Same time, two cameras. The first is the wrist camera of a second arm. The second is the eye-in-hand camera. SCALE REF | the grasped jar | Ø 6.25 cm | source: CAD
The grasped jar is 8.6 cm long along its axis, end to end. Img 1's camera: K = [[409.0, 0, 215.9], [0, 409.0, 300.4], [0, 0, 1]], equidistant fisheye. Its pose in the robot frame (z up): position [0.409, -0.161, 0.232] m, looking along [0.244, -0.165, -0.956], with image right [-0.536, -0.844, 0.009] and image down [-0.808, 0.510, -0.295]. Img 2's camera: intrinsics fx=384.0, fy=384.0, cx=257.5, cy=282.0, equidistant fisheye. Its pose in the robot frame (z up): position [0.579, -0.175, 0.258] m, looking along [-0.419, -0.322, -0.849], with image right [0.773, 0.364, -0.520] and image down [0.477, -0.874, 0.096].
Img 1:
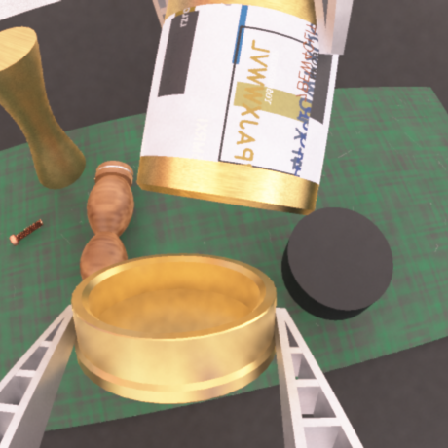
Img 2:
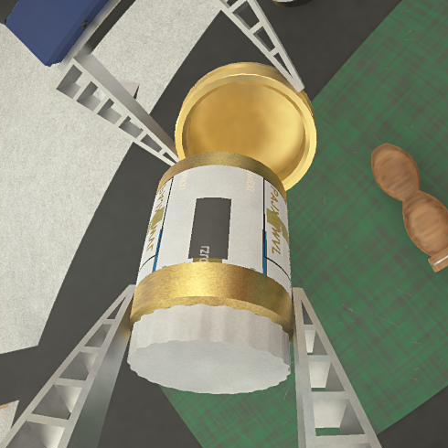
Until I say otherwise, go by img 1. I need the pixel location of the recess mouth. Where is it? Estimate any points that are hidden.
(173, 286)

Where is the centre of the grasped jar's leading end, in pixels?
(225, 200)

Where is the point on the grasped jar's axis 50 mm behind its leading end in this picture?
(246, 65)

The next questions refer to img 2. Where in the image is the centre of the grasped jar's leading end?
(221, 199)

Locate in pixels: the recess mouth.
(245, 142)

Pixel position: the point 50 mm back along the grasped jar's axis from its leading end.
(214, 287)

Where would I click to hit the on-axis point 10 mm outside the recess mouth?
(244, 150)

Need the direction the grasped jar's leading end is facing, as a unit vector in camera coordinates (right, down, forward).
[0.00, -0.85, 0.53]

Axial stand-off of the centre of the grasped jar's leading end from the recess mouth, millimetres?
31.0 mm

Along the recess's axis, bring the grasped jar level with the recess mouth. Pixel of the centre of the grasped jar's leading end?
(226, 169)

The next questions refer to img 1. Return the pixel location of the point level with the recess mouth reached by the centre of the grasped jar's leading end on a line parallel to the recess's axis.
(224, 281)

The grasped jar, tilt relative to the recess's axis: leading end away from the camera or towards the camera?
towards

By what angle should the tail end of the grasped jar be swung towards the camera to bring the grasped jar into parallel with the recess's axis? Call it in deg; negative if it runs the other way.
10

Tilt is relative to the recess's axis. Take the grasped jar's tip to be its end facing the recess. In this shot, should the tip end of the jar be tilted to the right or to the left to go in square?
It should be tilted to the right.

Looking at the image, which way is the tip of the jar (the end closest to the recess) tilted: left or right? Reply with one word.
left

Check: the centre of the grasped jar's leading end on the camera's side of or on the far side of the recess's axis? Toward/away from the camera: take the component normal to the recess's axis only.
far side

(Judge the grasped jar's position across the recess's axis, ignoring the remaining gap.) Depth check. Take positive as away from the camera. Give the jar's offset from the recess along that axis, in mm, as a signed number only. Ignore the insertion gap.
+3.7

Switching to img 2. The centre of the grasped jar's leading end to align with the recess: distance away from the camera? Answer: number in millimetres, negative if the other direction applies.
-17.7
